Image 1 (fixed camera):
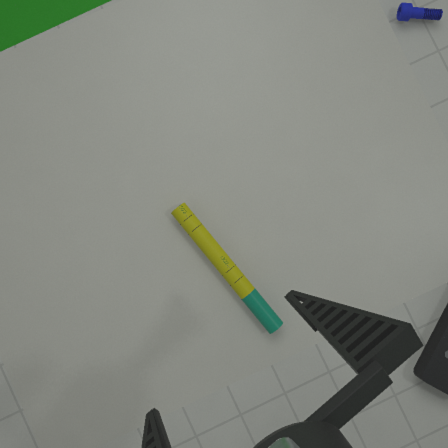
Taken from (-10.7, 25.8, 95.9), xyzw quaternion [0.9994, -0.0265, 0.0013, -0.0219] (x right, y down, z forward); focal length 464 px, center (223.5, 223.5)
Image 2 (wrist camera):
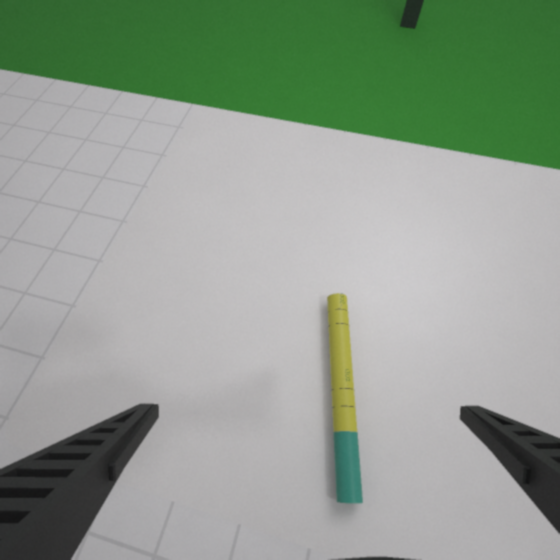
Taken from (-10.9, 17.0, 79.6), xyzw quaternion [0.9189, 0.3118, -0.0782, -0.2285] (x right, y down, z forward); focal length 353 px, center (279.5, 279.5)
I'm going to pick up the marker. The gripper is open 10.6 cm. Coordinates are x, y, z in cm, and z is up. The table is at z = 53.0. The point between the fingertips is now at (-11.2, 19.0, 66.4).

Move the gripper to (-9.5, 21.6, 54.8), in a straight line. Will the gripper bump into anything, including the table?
No.

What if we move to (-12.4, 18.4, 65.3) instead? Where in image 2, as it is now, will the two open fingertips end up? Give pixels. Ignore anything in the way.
(134, 406) and (409, 408)
